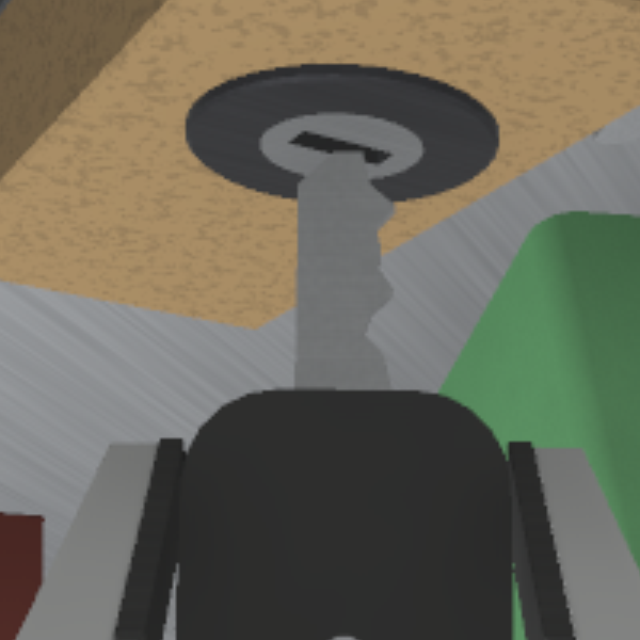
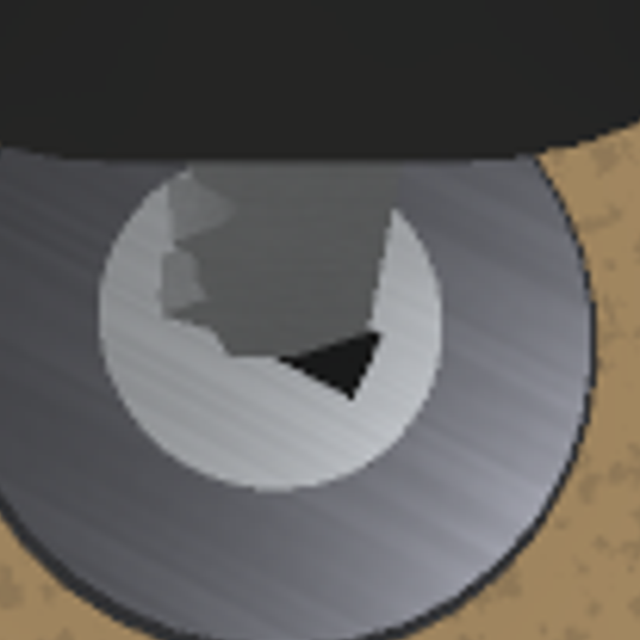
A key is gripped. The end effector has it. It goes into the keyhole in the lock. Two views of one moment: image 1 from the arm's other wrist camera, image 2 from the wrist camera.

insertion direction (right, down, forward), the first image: [0.04, -0.92, 0.40]
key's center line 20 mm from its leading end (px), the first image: (346, 380)
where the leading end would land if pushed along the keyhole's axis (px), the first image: (348, 144)
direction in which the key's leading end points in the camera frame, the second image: [0.00, 0.57, 0.82]
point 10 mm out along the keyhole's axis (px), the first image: (337, 252)

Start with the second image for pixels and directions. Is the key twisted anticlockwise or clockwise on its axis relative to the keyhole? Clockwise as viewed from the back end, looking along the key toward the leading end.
anticlockwise

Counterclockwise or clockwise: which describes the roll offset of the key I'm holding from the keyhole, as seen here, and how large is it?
Counterclockwise, 28.1°.
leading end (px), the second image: (259, 328)
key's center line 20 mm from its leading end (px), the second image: (283, 130)
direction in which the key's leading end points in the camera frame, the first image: [0.01, -0.95, 0.30]
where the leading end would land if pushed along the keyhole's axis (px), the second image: (257, 336)

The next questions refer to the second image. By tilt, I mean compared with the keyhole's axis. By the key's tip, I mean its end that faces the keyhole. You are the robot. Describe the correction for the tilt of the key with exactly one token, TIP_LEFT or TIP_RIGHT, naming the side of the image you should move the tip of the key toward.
TIP_LEFT

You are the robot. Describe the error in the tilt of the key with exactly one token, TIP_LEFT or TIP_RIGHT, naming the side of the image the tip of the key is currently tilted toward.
TIP_RIGHT
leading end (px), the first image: (347, 156)

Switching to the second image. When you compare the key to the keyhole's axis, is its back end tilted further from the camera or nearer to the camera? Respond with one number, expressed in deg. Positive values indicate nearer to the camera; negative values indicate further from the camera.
-5.1

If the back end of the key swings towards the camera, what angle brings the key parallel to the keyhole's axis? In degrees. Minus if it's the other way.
5.1
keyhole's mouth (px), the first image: (341, 148)
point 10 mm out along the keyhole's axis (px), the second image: (290, 248)
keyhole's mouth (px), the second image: (270, 316)

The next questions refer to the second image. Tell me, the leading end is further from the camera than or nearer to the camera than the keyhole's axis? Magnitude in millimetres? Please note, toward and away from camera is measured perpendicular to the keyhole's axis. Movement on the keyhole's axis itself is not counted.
1.0 mm nearer

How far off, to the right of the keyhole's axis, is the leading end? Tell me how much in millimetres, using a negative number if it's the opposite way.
-0.3

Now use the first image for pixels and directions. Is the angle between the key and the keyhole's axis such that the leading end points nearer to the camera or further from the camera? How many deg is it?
5.9° nearer

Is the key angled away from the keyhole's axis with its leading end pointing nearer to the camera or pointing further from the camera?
nearer
